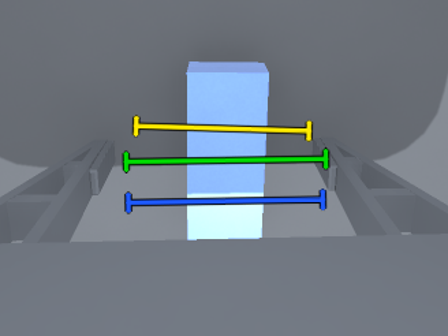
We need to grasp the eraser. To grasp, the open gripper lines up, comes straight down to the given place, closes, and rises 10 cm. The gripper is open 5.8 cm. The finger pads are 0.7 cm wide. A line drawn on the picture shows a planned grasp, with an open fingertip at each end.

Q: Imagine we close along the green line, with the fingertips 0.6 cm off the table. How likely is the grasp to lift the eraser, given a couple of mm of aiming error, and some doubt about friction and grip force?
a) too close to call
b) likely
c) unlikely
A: b
